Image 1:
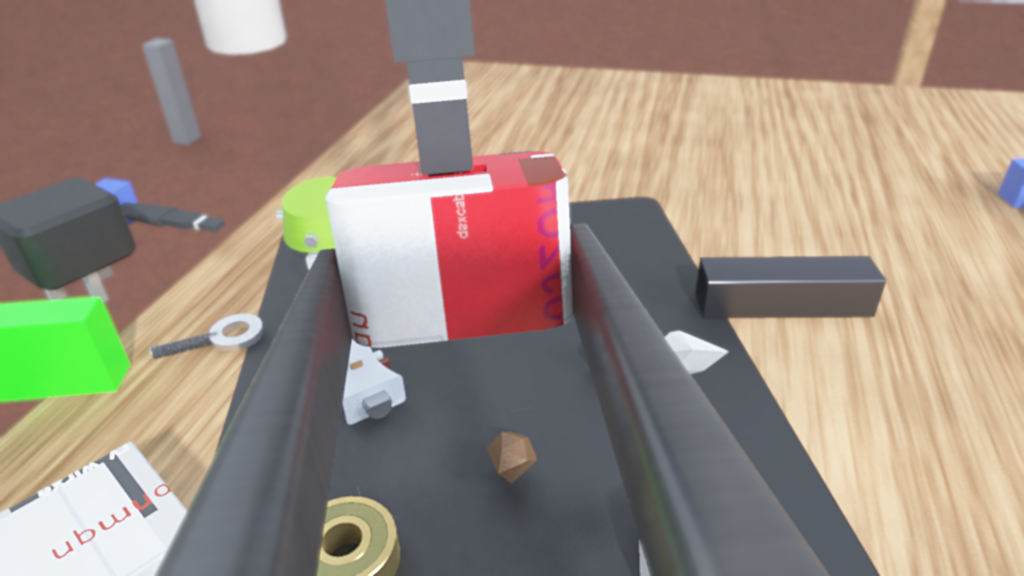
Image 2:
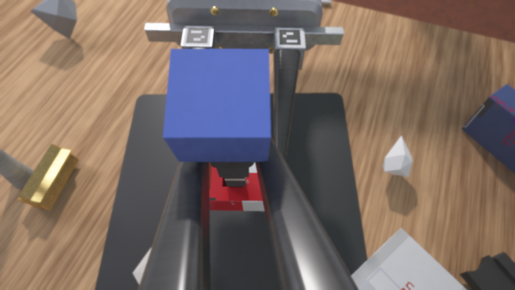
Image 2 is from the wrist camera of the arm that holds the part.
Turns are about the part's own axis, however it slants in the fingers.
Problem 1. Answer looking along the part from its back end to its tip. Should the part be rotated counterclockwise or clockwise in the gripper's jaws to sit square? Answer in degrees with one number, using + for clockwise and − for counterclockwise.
-8
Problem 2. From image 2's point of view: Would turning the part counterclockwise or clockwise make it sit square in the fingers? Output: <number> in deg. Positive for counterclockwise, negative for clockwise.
8
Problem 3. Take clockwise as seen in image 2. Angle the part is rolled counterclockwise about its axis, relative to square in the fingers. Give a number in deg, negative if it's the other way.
-8
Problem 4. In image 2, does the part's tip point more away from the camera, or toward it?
away
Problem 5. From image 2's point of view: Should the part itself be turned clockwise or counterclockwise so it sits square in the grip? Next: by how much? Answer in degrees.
counterclockwise, 8°
